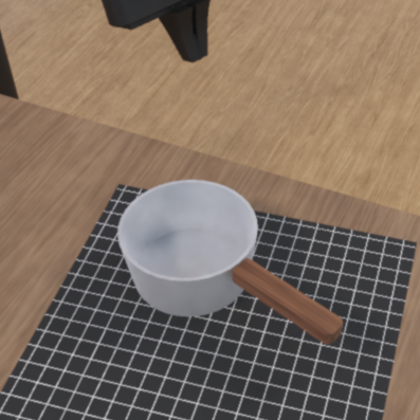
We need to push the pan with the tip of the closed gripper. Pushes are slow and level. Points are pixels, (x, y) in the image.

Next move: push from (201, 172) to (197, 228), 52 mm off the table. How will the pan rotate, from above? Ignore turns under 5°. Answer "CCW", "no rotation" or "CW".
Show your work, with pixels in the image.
In the image, it goes mostly down.
The center of mass is at (195, 257). Projected to the push's height, it's at (193, 238).
The push's line passes through the center of mass.
Pushing down, through the center of mass, slides it with almost no turn.
Answer: no rotation
